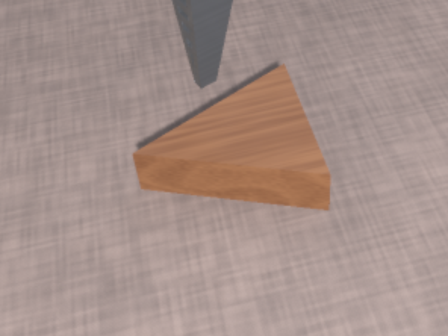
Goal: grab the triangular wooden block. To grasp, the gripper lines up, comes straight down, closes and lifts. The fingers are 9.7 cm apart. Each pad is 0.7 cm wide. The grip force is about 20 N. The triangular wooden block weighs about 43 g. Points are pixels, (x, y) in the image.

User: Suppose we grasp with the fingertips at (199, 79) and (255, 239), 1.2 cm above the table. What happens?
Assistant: It's held firmly, and lifts cleanly.
